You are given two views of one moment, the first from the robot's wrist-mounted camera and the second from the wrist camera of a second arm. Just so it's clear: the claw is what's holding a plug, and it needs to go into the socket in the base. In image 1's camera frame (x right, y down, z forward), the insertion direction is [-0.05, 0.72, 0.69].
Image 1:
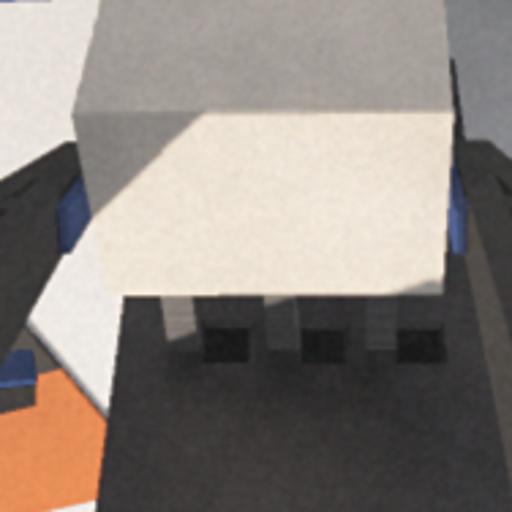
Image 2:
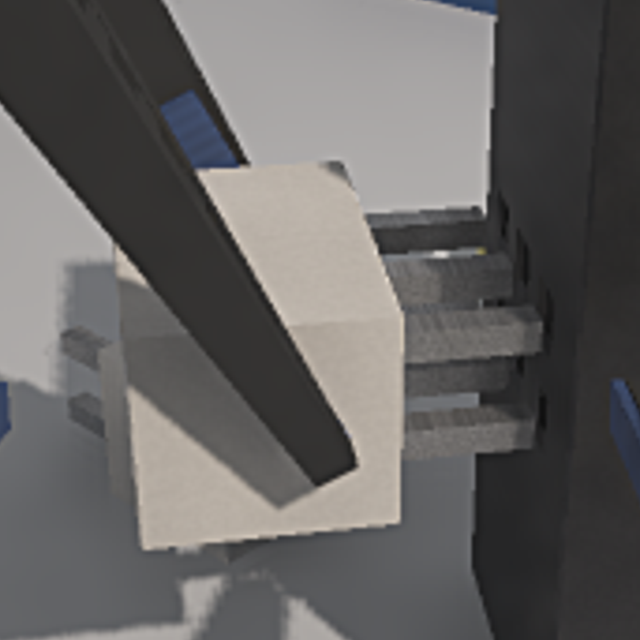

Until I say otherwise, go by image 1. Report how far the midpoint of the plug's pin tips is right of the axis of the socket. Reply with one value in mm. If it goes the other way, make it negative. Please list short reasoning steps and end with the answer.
Leading end at [285, 301], socket at [322, 305]
Gap along the axis ≈ 2.7 mm
Pushed straight in, it lands at [285, 315]
Its miss has a component of 37.1 px left
Scale that way ≈ 7.81 px/mm
Offset = 37.1 / 7.81 = 4.8 mm
So: -4.8
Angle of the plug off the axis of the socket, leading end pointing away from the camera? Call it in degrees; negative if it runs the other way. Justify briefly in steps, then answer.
If it were straight, the plug would be seen about 41° from end-on
It's seen about 41° from end-on
Its rear end leans 41 - 41 = 0°
So: 0
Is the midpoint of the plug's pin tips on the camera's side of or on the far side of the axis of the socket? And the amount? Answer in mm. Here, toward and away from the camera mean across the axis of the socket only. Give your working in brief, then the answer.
Image 1: leading end at [285, 301], socket at [322, 305]
Image 2: leading end at [505, 322], socket at [519, 314]
Let g be the gap along the axis, d the offset away from image 1's camera, and s the offset to the right in image 1
s ≈ -4.7 mm
In image 1 it looks 0.3 mm out along the axis: 0.65 g + 0.76 d + 0.02 s = 0.3
In image 2 it looks 1.6 mm out along the axis: 0.98 g + 0.1 d + 0.18 s = 1.6
Solving: g = 2.7 mm, d = -1.8 mm
So: camera's side, 1.8 mm
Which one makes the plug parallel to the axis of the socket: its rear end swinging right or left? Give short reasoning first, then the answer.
Leading end at [285, 301]
30 mm back along its center line: [274, 123]
If it were straight, that would be at [287, 124]
The difference has a component of 13.8 px left
At about 9.09 px/mm, that's 13.8 / 9.09 = 1.5 mm
Its rear end leans asin(1.5 / 30) = 3° that way, so its leading end points right
So: right
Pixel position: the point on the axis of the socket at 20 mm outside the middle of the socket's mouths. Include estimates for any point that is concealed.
[327, 195]
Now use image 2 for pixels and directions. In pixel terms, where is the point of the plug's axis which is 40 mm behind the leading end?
[146, 352]
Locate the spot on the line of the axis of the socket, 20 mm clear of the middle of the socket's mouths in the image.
[347, 323]
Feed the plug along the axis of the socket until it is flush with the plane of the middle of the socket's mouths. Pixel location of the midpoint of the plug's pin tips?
[528, 321]
